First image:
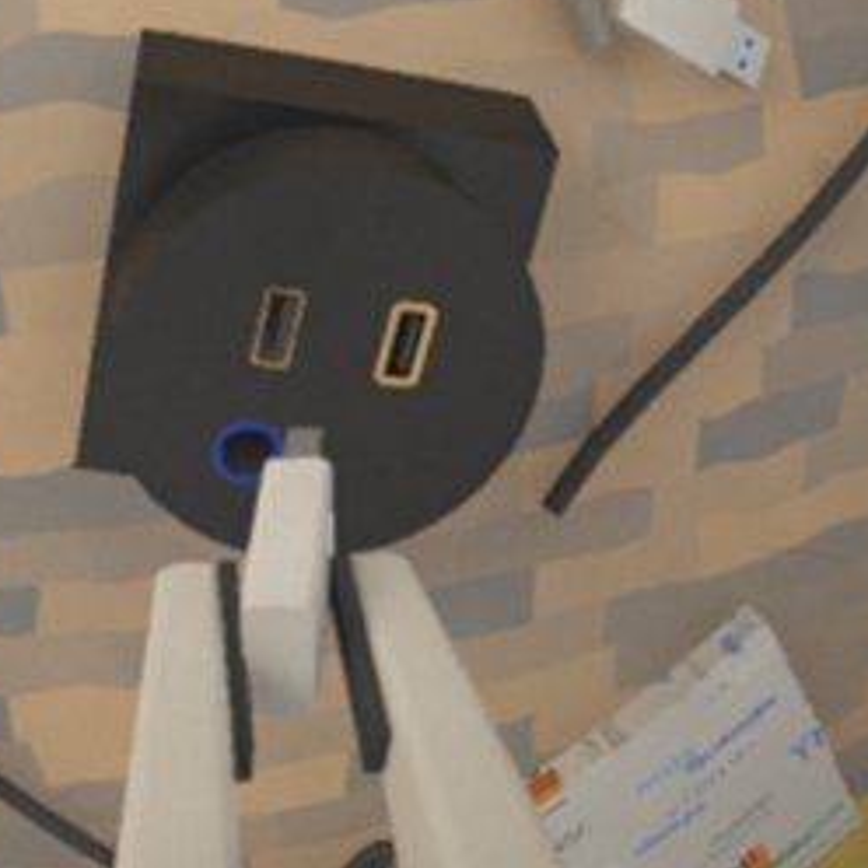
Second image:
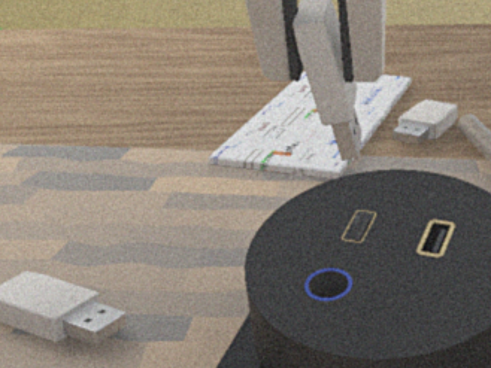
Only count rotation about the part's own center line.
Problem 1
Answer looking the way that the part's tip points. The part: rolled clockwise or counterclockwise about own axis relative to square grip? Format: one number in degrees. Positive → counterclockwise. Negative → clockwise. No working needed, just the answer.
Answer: 4
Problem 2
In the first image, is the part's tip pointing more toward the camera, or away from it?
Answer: Away
